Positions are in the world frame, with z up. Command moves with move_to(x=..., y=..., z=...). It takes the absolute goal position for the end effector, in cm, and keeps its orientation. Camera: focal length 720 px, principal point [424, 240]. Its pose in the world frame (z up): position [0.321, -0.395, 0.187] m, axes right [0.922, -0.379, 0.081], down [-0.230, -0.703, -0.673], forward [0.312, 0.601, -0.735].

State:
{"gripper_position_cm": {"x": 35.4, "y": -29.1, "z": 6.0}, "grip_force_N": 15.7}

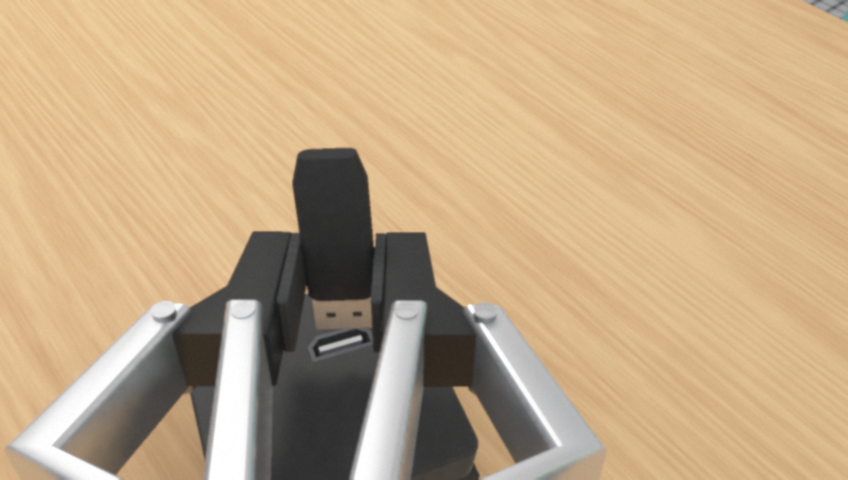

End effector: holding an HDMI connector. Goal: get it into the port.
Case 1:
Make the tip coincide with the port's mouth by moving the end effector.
move_to(x=35.4, y=-28.7, z=4.7)
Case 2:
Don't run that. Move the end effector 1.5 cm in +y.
move_to(x=35.4, y=-27.6, z=6.0)
